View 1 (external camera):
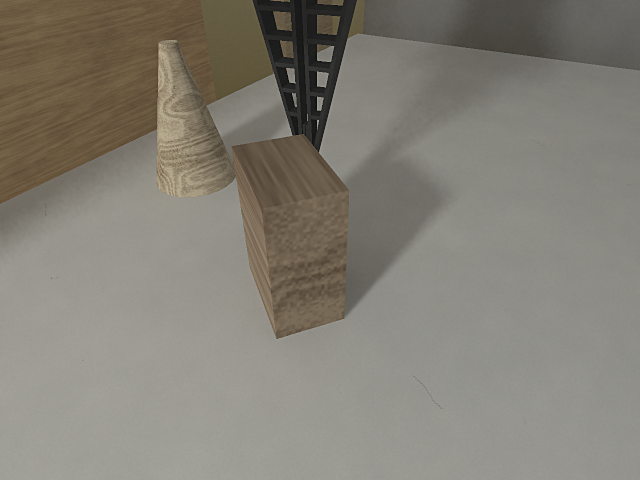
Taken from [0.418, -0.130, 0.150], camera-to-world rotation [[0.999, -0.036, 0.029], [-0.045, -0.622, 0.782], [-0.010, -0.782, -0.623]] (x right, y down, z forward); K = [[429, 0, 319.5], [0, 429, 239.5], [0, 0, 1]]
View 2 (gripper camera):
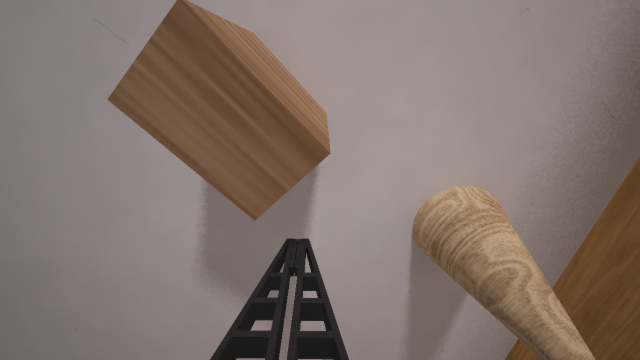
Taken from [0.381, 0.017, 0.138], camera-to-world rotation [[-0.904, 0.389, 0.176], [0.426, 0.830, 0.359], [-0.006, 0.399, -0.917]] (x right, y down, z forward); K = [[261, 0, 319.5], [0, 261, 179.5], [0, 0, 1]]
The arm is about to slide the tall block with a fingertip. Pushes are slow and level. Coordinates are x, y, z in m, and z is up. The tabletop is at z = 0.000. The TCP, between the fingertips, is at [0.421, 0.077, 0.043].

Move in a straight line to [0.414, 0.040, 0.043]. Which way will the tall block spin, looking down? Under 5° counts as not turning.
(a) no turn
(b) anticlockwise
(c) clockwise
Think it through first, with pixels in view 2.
The push goes from [298, 243] to [268, 165].
In view 2, it goes mostly up.
The center of mass is at [253, 108]. Projected to the push's height, it's at [247, 112].
The push's line passes through the center of mass.
Pushing up, through the center of mass, slides it with almost no turn.
Answer: a

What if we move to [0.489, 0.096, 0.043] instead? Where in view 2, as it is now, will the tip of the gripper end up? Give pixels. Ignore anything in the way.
[196, 316]

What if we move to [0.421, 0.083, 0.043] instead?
[303, 251]

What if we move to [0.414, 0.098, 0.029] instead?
[330, 252]

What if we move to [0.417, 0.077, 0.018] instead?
[308, 211]
